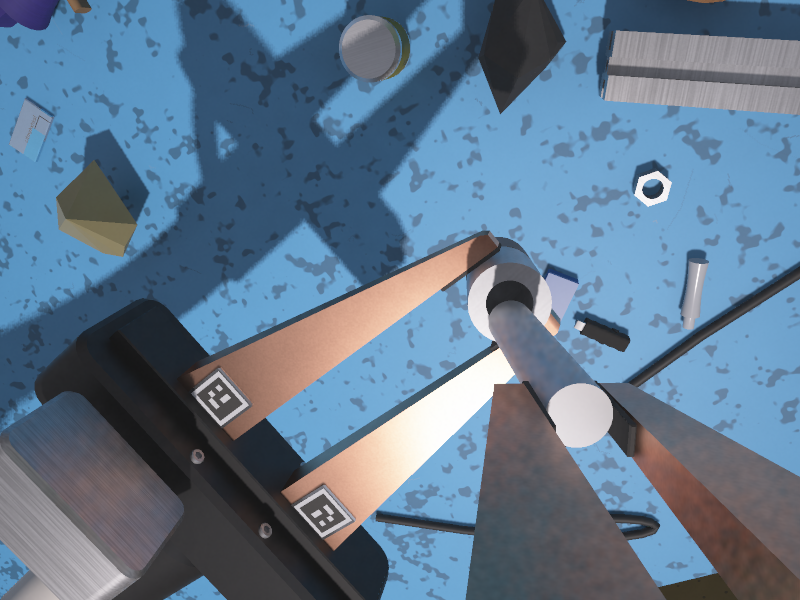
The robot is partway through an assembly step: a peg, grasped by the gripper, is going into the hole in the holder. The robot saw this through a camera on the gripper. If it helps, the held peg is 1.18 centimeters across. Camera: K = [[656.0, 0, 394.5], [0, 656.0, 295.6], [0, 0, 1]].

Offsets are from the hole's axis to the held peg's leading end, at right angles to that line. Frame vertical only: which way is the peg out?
Toward the bottom
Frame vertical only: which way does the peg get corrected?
Toward the top
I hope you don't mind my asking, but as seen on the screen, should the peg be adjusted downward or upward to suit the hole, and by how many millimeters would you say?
Upward, 4.8 mm
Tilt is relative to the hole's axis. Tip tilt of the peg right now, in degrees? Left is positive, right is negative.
+6°
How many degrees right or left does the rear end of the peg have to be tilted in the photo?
6° left.
